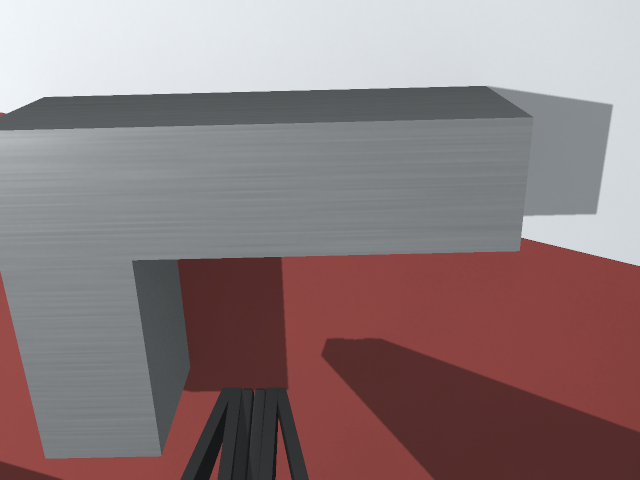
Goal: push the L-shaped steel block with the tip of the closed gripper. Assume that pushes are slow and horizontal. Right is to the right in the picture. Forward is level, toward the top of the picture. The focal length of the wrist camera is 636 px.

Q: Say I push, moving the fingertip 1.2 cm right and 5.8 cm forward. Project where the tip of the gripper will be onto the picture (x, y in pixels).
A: [314, 88]

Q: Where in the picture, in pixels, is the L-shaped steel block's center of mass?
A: [209, 221]

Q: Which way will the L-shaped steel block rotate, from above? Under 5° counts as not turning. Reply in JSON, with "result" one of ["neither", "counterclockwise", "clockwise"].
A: {"result": "counterclockwise"}
